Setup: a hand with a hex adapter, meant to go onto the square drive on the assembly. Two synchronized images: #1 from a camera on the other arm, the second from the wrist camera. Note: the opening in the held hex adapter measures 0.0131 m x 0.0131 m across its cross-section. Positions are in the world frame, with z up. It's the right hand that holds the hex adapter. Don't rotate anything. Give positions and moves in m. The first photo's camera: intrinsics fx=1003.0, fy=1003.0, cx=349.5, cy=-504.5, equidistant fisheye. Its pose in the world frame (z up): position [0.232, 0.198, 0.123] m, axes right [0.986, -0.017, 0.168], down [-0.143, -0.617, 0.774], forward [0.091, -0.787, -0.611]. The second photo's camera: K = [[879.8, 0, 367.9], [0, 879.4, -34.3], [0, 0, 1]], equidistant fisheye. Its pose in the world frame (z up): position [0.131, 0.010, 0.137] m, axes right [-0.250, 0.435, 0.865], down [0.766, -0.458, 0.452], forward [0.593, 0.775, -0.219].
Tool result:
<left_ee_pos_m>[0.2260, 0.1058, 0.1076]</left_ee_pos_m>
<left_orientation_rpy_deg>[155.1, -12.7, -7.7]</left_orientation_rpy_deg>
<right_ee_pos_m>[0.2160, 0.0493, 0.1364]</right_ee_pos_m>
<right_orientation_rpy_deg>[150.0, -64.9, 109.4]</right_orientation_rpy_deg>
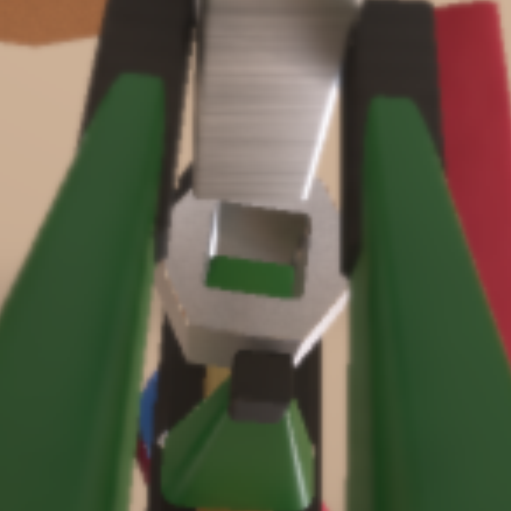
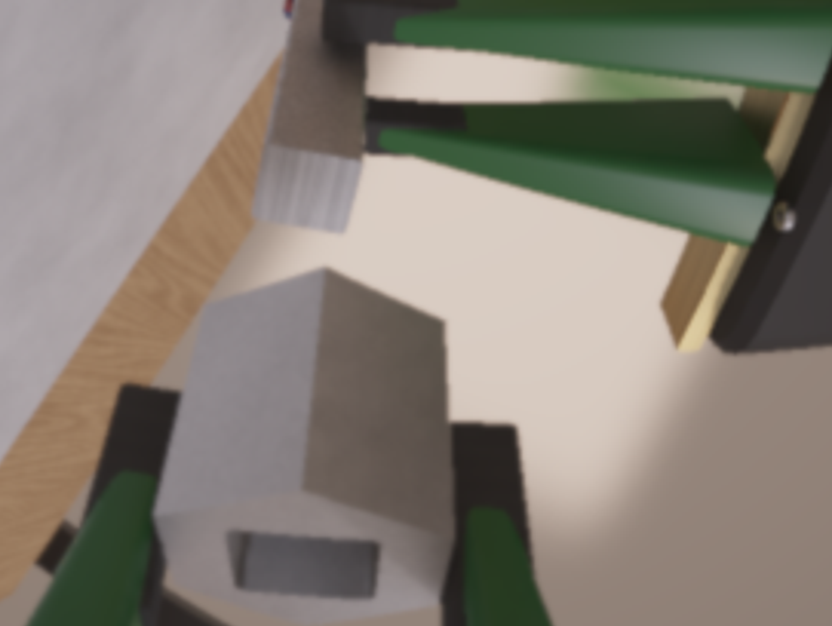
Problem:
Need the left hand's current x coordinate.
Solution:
0.2260

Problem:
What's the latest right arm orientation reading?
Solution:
[150.0, -64.9, 109.4]

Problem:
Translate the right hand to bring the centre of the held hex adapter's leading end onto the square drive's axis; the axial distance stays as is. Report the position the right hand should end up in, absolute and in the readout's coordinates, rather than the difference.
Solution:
[0.2140, 0.0480, 0.1321]
